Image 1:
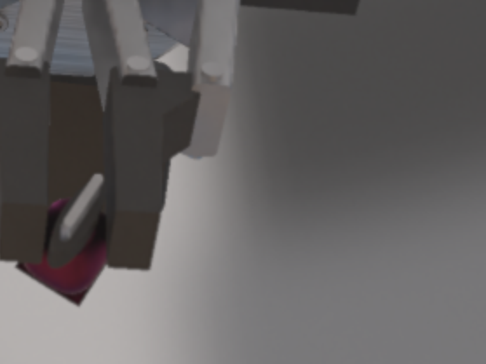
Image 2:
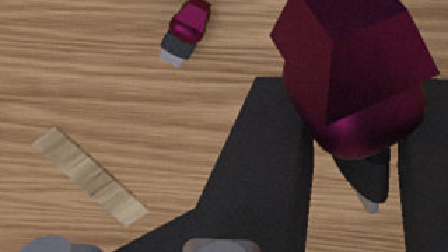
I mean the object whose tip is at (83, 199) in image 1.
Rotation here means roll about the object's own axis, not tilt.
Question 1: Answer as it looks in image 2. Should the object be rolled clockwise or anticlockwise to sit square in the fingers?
Clockwise
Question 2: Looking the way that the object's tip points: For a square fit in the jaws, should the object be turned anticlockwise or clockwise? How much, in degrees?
Clockwise, 29°
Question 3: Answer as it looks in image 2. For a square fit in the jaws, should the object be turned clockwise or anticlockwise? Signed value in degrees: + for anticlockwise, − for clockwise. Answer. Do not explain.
-29
